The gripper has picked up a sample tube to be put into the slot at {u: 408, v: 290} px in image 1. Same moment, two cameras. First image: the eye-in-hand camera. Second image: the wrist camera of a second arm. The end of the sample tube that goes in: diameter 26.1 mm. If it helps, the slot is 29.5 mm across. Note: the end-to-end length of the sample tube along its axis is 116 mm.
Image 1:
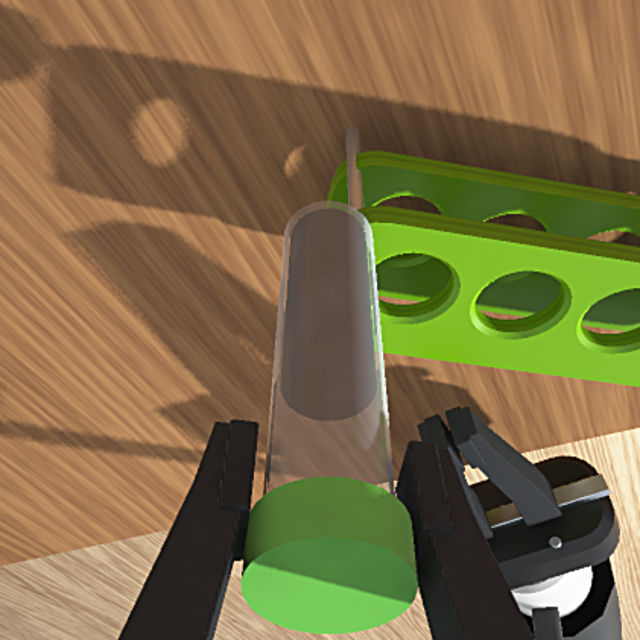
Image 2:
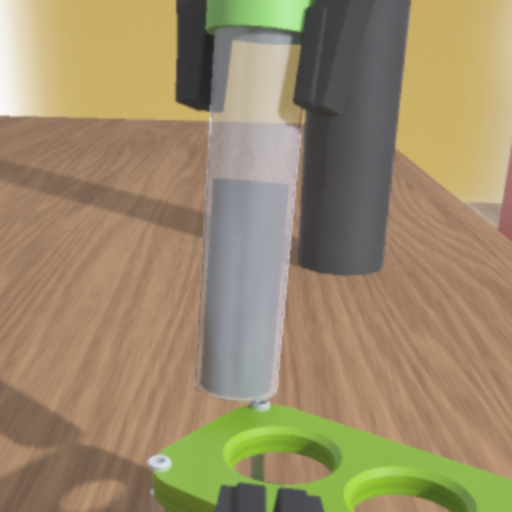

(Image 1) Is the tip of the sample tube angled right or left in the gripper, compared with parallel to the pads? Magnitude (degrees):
0.5 deg left
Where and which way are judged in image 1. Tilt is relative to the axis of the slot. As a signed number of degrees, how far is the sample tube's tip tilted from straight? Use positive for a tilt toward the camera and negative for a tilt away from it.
-8.7°
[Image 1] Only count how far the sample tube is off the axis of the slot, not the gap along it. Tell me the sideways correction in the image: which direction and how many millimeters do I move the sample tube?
Right, 23.7 mm
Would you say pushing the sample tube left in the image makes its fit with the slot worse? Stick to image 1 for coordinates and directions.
Yes
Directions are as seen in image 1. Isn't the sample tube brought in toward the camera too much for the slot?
Yes
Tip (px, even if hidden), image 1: [328, 238]
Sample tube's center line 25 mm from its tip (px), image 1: [328, 288]
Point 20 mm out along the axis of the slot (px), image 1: [414, 336]
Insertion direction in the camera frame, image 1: [0.00, -0.76, 0.65]
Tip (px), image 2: [235, 390]
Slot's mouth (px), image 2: [282, 453]
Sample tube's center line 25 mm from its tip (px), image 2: [241, 312]
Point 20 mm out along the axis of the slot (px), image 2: [285, 387]
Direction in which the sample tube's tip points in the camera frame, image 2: [-0.08, 0.95, 0.29]
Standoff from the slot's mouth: 3.2 mm
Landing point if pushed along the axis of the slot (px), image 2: [234, 400]
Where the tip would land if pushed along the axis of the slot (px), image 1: [328, 230]
